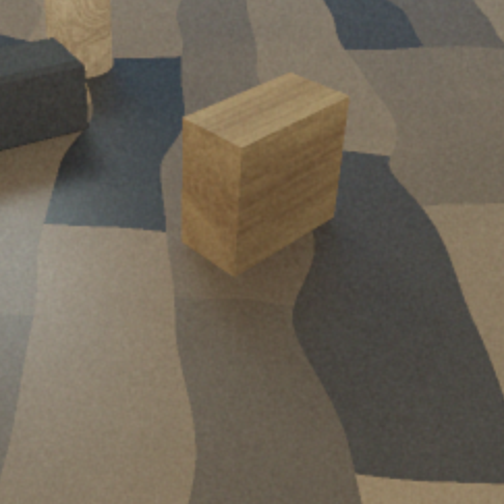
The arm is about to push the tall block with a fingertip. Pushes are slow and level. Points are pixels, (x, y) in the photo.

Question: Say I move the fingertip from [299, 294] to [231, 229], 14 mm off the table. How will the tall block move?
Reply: It slides, and turns clockwise by about 30° (seen from above).
